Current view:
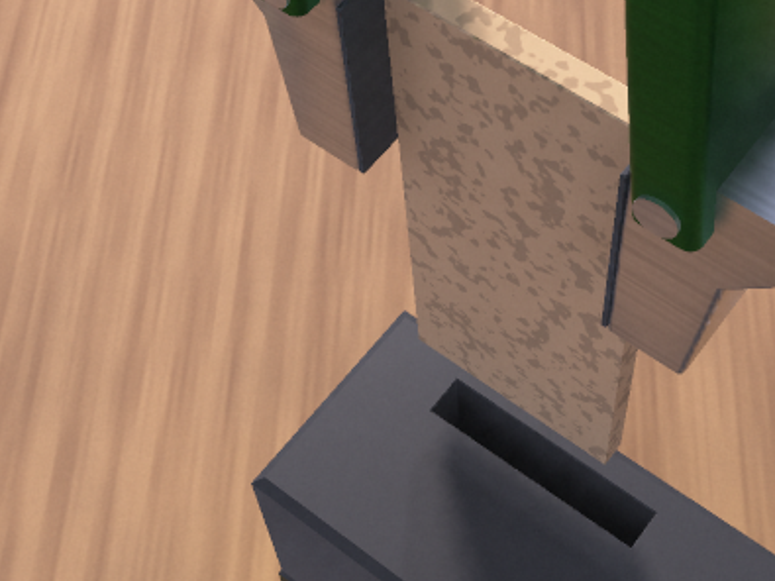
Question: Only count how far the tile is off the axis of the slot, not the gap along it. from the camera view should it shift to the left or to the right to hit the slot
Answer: to the right

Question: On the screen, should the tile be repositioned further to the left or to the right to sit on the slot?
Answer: It should be repositioned further to the right.

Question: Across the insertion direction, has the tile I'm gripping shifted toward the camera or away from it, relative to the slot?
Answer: It has shifted away from the camera.

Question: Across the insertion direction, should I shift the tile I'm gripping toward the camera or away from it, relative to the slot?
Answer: I should shift it toward the camera.
